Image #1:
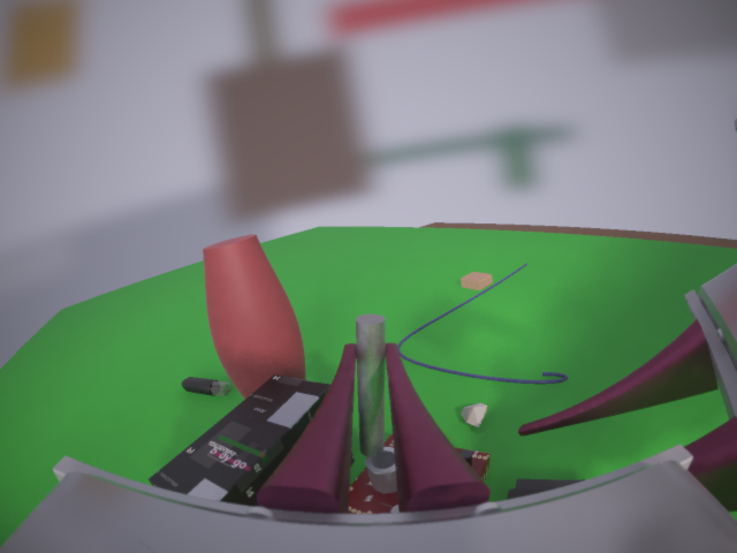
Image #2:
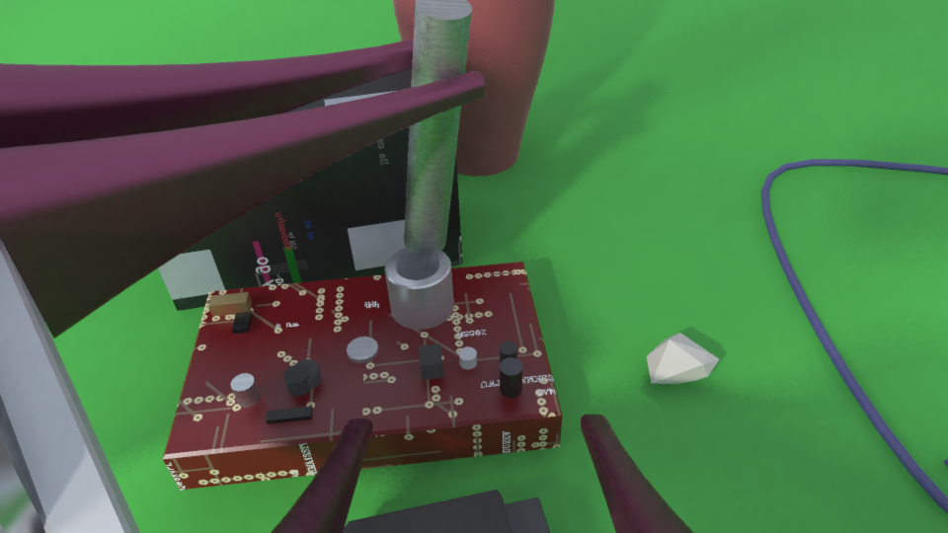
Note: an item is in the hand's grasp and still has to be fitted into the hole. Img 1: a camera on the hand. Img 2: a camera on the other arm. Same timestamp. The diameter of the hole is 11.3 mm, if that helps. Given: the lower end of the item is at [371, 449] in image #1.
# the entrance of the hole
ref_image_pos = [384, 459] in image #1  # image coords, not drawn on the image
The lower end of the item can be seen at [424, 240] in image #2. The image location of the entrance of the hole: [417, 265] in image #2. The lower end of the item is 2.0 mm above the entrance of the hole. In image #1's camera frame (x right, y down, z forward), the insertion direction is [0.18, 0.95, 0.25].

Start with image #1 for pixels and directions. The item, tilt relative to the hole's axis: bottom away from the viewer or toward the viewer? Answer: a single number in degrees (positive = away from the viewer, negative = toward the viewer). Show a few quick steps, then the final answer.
If it were straight, the item would be seen about 46° from end-on
It's seen about 47° from end-on
Its upper end leans 47 - 46 = 1° away from the viewer, so its bottom points toward the viewer
=> -1
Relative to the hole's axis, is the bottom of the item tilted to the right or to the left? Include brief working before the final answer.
Bottom at [371, 449]
50 mm back along its center line: [370, 352]
If it were straight, that would be at [347, 356]
The difference has a component of 23.4 px to the right
At about 2.64 px/mm, that's 23.4 / 2.64 = 8.9 mm
Its upper end leans asin(8.9 / 50) = 10° that way, so its bottom points to the left
=> Left
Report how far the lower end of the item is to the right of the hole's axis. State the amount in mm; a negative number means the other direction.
-4.0
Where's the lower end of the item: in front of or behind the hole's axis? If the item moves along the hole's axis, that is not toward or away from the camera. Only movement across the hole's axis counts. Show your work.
Image #1: bottom at [371, 449], hole at [384, 459]
Image #2: bottom at [424, 240], hole at [417, 265]
Let g be the gap along the axis, d the offset away from image #1's camera, and s the offset to the right in image #1
s ≈ -4.0 mm
In image #1 it looks 6.1 mm out along the axis: 0.69 g + 0.73 d + 0.01 s = 6.1
In image #2 it looks 2.6 mm across the axis (right is positive): 0.78 d + 0.63 s = 2.6
Solving: g = 2.0 mm, d = 6.6 mm
=> Behind
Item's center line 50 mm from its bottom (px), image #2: [438, 69]
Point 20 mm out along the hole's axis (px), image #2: [410, 200]
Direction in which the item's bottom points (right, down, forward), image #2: [-0.11, 0.68, 0.73]
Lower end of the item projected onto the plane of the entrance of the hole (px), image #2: [425, 246]
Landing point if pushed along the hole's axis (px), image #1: [372, 452]
